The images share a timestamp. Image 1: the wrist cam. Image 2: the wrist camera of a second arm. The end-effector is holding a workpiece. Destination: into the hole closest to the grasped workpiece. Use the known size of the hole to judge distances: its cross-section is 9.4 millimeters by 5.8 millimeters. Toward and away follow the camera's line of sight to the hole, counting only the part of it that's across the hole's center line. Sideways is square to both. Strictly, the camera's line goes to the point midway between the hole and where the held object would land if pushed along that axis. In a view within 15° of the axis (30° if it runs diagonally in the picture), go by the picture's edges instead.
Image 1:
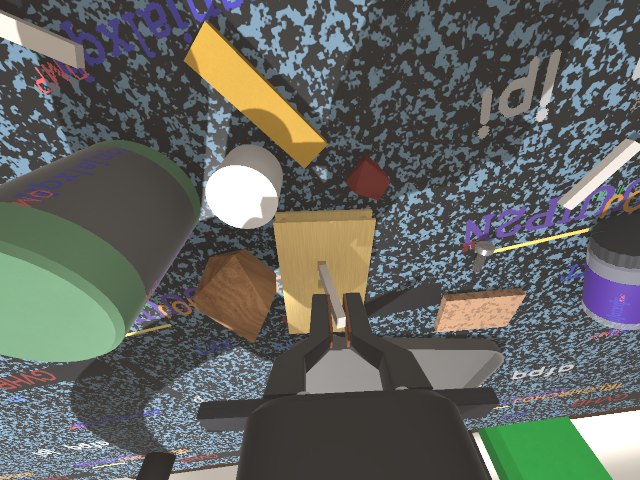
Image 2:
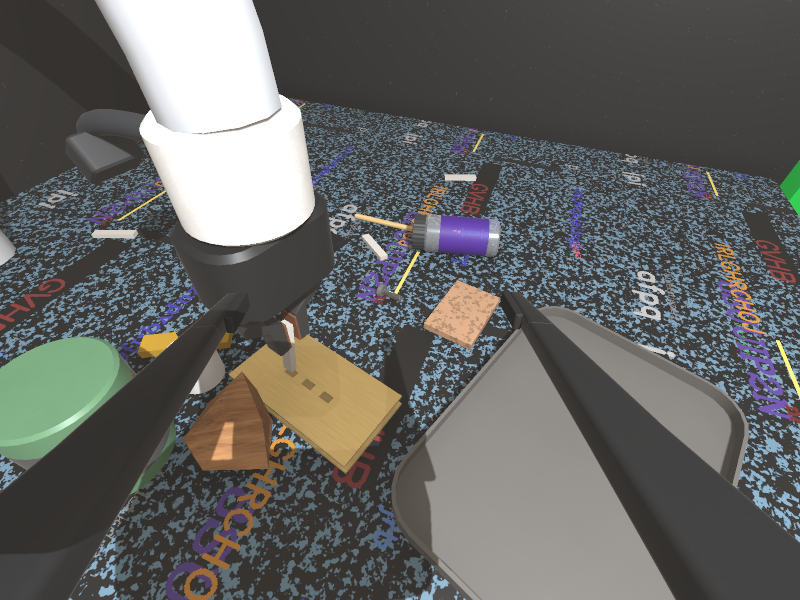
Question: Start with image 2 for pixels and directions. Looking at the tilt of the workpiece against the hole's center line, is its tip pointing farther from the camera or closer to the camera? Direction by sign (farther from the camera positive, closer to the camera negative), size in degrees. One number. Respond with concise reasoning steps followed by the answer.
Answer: Tip at (290, 368)
30 mm back along its center line: (287, 337)
If it were straight, that would be at (282, 343)
The difference has a component of 3.8 px farther from the camera
At about 1.09 px/mm, that's 3.8 / 1.09 = 3.5 mm
Its rear end leans asin(3.5 / 30) = 7° that way, so its tip points closer to the camera
So: -7
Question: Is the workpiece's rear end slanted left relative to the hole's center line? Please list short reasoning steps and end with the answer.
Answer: Tip at (290, 368)
30 mm back along its center line: (287, 337)
If it were straight, that would be at (282, 343)
The difference has a component of 6.5 px right
At about 1.52 px/mm, that's 6.5 / 1.52 = 4.3 mm
Its rear end leans asin(4.3 / 30) = 8° that way, so its tip points left
So: no
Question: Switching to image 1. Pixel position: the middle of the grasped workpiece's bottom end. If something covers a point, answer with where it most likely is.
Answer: (322, 269)
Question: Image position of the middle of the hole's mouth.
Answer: (321, 266)
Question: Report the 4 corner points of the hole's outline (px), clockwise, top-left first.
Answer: (317, 261), (326, 260), (325, 270), (317, 271)
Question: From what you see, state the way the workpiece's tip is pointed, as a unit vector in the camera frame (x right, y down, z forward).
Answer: [-0.22, -0.56, 0.80]
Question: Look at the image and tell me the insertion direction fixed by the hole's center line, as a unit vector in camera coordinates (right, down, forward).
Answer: [-0.04, -0.60, 0.80]
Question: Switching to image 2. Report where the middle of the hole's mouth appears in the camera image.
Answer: (291, 372)
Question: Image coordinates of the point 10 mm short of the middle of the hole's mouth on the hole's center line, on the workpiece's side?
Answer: (288, 364)
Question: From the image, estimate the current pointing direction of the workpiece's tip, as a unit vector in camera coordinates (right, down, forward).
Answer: [-0.11, 0.82, 0.56]
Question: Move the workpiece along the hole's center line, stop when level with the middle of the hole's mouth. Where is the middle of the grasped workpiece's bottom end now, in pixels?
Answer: (291, 371)
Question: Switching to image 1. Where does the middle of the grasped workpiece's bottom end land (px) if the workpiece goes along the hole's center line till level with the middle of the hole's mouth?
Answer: (322, 265)
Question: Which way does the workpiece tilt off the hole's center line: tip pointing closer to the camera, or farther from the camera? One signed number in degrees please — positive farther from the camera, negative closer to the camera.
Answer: +1
